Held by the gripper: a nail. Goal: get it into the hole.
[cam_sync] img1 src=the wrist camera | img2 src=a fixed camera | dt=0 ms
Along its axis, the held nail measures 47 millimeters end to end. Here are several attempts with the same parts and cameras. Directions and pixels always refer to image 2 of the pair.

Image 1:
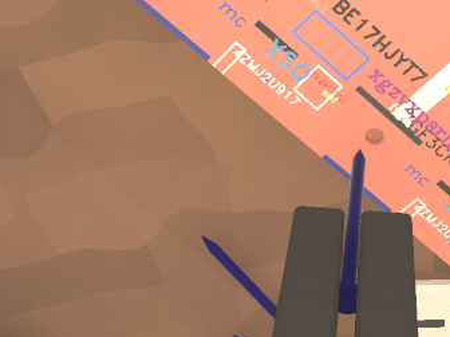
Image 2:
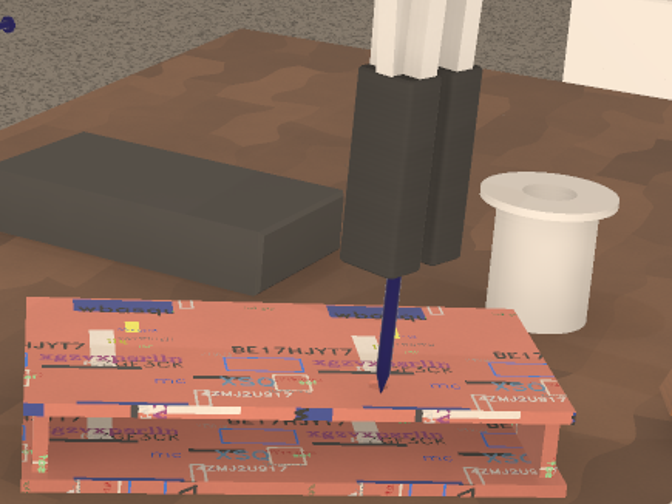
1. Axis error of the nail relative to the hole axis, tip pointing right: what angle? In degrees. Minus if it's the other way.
-1

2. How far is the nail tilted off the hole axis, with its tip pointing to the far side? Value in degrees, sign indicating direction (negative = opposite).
+2

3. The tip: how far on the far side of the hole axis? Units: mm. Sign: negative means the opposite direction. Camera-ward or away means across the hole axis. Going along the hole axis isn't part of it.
-4.4

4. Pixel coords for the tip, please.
[380, 392]

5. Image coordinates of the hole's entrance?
[378, 384]

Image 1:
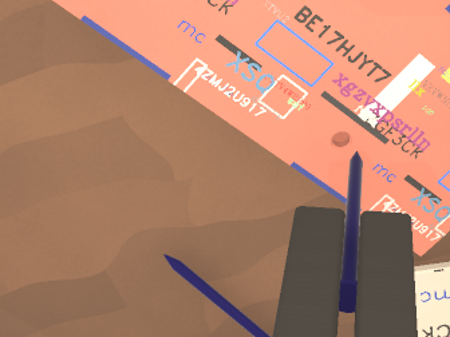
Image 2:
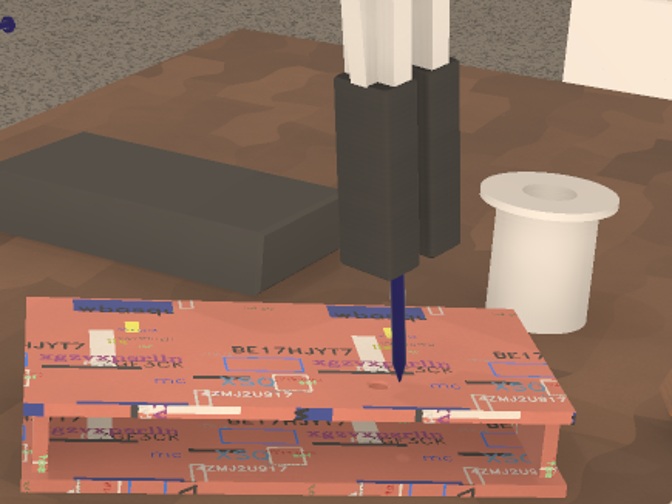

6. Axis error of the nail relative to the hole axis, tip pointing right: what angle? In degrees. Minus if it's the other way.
+6

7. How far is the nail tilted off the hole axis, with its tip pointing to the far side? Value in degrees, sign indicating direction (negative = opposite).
+7

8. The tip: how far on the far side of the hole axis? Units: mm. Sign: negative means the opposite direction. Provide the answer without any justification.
+1.2

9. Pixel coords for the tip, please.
[399, 381]

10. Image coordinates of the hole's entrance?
[378, 384]

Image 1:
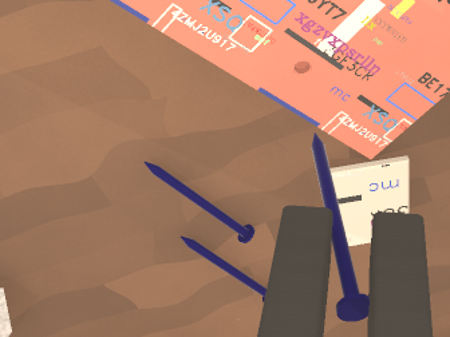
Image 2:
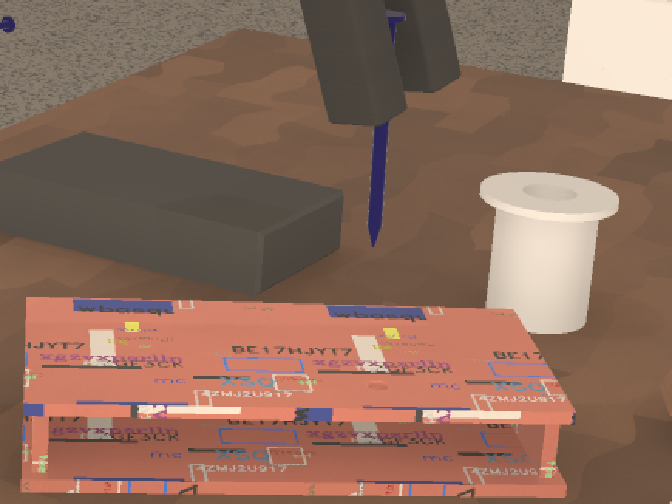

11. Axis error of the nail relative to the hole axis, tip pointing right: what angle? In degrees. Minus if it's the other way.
+1

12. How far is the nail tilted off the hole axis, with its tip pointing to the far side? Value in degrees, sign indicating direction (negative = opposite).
0

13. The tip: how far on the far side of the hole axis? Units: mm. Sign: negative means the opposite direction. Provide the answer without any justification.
+1.0

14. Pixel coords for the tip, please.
[373, 247]

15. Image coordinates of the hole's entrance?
[378, 384]
